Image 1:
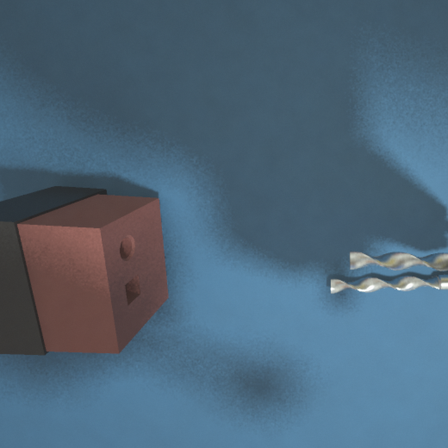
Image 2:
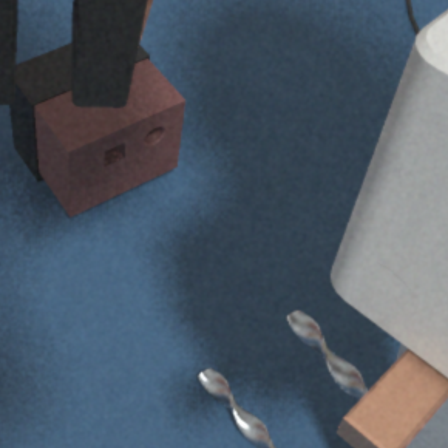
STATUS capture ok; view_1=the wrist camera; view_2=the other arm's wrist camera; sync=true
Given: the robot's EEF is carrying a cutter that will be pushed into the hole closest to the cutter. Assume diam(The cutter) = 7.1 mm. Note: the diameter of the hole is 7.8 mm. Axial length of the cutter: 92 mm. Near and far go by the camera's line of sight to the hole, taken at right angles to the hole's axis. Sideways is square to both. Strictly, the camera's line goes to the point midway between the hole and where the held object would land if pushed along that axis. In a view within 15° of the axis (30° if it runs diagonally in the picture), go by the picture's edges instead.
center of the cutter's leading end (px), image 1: (350, 260)
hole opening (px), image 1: (127, 248)
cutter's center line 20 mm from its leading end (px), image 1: (402, 261)
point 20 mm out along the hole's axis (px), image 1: (185, 251)
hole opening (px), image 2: (154, 136)
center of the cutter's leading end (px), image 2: (293, 314)
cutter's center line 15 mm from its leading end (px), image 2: (327, 353)
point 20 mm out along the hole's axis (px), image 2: (186, 174)
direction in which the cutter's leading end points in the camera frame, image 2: [-0.52, -0.66, 0.54]
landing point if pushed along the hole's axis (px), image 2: (151, 141)
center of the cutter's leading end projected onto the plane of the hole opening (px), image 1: (131, 249)

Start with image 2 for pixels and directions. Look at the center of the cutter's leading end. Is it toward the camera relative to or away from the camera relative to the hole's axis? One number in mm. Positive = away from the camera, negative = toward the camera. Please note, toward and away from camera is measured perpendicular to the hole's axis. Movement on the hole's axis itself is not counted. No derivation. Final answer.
1.3

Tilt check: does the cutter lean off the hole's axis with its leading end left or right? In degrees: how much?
1° left

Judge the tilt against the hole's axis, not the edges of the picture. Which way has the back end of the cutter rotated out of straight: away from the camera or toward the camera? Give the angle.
Away from the camera, 2°

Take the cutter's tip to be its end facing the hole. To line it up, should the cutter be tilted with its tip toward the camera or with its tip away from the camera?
Tilt it 2° with its tip away from the camera.
